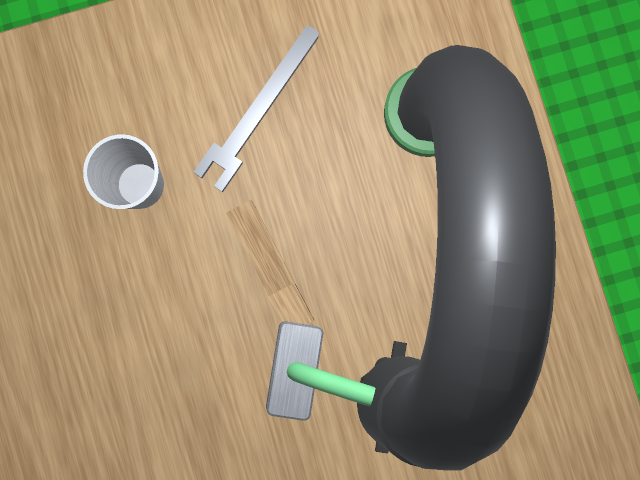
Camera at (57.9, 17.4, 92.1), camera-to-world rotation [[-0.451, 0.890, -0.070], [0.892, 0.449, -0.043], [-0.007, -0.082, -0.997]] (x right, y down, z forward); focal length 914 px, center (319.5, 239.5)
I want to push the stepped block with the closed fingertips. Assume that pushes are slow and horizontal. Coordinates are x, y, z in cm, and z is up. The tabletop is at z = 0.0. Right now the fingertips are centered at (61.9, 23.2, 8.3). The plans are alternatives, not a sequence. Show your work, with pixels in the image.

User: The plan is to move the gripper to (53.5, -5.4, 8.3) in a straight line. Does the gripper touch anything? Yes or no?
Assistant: Path of the gripper's tip: (362, 382) to (127, 161)
Height above the table: 8.3 cm to 8.3 cm
After 25.9 cm, a finger hits the cup at (155, 184).
Answer: Yes

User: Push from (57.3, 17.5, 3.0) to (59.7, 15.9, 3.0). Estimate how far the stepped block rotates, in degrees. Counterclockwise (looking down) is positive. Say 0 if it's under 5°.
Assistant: Center of mass: (278, 282)
Path: (329, 310) to (303, 324)
Looking along the push, its line passes 4.8 cm left of the center of mass.
Pushing on the left turns it clockwise.
Answer: -11

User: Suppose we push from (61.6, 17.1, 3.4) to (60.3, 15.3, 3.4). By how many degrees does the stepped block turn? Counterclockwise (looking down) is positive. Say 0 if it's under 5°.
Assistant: Center of mass: (278, 282)
Path: (306, 347) to (295, 326)
Looking along the push, its line passes 0.4 cm left of the center of mass.
That leaves almost no lever to turn it.
Answer: 0
